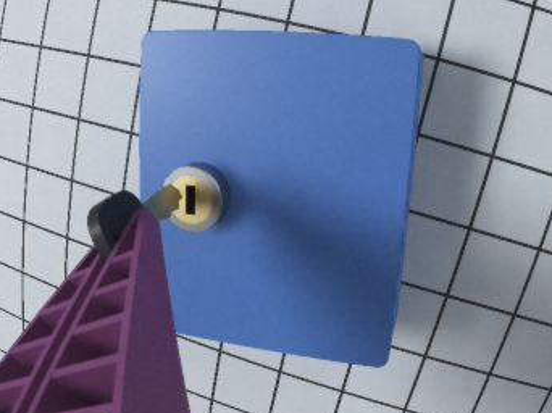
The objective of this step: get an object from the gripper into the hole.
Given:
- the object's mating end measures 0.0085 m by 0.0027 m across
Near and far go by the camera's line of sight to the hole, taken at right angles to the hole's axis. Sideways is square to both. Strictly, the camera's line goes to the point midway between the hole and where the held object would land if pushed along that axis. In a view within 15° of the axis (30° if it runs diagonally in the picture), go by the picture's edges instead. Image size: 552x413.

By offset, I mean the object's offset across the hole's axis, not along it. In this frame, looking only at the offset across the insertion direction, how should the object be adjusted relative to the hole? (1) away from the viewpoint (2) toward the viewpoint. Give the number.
2
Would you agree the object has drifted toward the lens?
No
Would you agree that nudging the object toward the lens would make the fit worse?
No
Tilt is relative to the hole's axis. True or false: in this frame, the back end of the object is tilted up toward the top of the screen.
False
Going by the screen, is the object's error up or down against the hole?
The error is up on the screen.
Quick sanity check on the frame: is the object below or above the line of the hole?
Above
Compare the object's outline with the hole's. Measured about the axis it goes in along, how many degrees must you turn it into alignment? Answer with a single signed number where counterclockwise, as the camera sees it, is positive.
-26 degrees
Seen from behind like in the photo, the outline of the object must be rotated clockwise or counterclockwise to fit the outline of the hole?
clockwise
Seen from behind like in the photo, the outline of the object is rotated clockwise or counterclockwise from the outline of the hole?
counterclockwise
